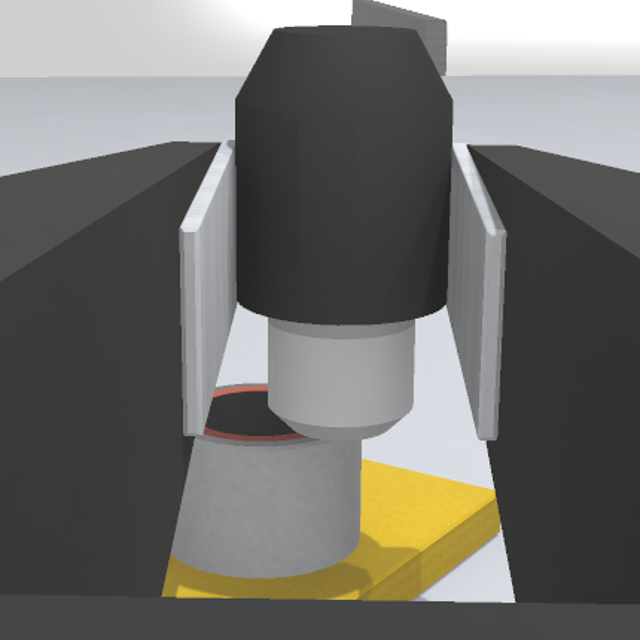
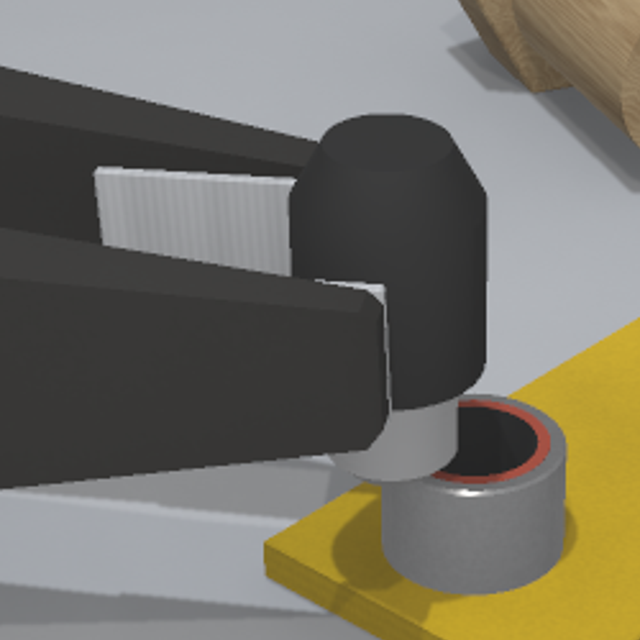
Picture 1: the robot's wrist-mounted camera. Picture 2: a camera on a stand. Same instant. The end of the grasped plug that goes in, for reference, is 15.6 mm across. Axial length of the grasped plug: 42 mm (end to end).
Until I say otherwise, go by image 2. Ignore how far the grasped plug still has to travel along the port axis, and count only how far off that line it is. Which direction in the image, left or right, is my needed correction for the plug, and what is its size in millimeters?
Right, 9.9 mm
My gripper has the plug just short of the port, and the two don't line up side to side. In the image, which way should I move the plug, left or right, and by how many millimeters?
Right, 9.9 mm
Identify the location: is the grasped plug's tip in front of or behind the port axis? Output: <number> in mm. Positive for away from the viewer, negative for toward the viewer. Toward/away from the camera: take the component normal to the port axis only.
-7.3
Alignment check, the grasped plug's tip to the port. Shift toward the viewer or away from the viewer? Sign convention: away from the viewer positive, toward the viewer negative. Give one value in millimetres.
7.3
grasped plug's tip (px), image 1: (340,423)
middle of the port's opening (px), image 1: (261,412)
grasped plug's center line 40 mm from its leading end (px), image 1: (344,47)
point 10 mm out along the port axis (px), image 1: (261,328)
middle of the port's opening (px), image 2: (473,441)
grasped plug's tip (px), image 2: (391,461)
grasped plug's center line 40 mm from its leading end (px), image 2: (387,156)
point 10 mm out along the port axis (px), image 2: (474,370)
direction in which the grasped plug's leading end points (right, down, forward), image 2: [-0.04, 0.81, 0.59]
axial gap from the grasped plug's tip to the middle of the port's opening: 1.8 mm
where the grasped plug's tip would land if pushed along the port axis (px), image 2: (392,473)
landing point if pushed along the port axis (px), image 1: (340,439)
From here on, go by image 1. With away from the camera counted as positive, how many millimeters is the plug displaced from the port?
-8.7 mm
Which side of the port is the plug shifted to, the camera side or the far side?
The camera side, 8.7 mm.
